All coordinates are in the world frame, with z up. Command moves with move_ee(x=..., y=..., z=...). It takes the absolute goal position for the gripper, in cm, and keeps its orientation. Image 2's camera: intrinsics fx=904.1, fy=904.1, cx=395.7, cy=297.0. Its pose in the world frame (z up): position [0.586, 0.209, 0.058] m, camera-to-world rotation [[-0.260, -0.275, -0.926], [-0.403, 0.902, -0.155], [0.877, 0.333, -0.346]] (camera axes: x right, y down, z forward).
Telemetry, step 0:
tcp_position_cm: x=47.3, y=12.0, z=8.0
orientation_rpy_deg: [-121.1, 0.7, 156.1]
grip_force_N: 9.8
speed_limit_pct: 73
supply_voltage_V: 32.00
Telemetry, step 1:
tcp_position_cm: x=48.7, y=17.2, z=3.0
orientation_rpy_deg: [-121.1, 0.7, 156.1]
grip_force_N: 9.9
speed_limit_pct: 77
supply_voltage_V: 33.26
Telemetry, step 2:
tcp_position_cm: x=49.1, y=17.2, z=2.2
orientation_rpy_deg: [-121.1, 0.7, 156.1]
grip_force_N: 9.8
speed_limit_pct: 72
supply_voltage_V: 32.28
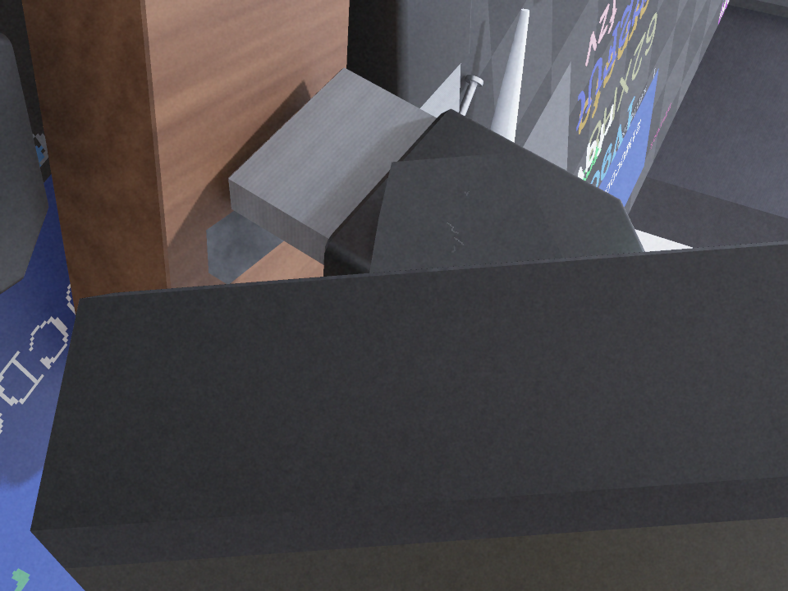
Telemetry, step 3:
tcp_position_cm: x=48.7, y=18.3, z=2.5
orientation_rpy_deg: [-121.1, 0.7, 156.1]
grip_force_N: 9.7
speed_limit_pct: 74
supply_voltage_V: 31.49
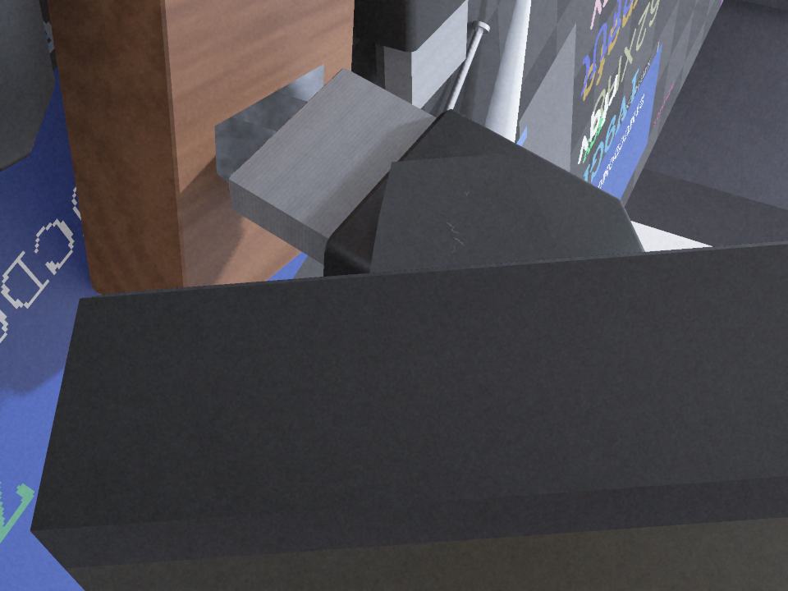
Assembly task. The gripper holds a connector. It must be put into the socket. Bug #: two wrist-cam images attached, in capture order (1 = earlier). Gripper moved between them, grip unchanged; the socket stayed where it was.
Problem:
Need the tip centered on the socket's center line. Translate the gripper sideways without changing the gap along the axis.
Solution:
move_ee(x=48.5, y=18.1, z=2.5)
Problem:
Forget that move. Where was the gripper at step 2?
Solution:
x=49.1, y=17.2, z=2.2
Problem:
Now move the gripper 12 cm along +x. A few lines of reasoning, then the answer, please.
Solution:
Now at x=48.7, y=18.3, z=2.5
Move by x=12.0, y=0.0, z=0.0
x: 48.7 + 12.0 = 60.7
y: 18.3 + 0.0 = 18.3
z: 2.5 + 0.0 = 2.5
So: move_ee(x=60.7, y=18.3, z=2.5)
